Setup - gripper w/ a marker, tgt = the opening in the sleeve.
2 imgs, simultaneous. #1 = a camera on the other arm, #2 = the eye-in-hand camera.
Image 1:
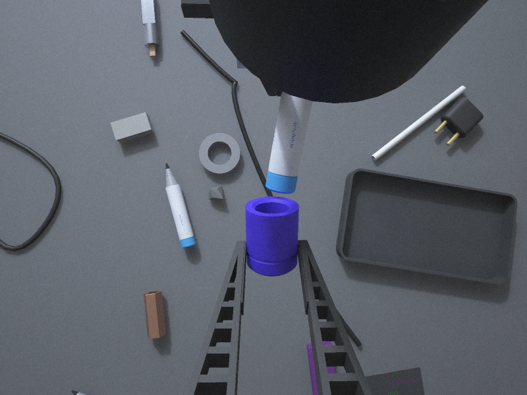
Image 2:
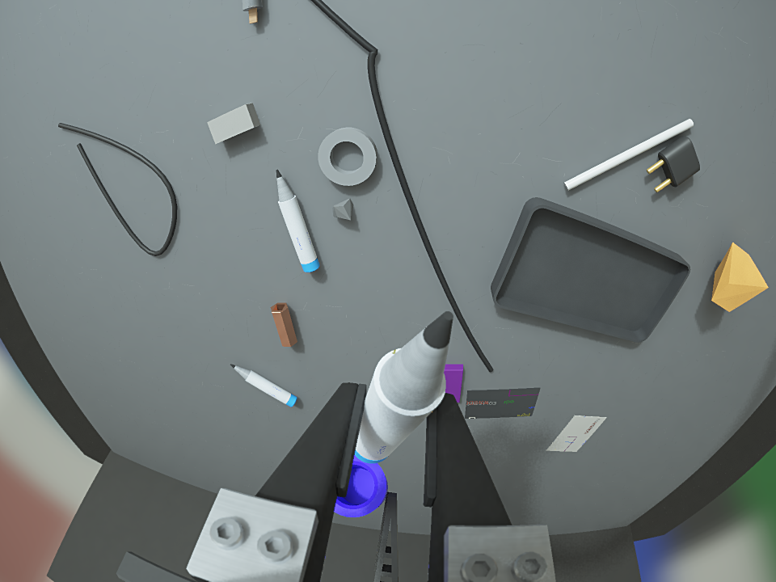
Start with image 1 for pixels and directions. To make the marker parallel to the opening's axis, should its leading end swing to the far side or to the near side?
Far side
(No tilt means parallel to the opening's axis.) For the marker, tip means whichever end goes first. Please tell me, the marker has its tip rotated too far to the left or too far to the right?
Too far to the left.
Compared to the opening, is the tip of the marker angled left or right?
Left.
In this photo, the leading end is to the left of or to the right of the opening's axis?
Right
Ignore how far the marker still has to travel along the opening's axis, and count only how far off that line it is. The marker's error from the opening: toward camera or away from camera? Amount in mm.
Away from camera, 17 mm.
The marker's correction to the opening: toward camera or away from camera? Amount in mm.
Toward camera, 17 mm.
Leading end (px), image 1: (279, 190)
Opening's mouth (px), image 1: (272, 205)
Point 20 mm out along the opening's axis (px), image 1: (272, 164)
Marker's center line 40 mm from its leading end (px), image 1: (294, 110)
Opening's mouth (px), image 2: (352, 484)
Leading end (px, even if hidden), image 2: (371, 444)
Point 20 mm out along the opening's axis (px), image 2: (345, 483)
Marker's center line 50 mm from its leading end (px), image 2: (396, 404)
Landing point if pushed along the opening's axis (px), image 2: (371, 445)
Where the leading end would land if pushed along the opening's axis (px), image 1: (279, 193)
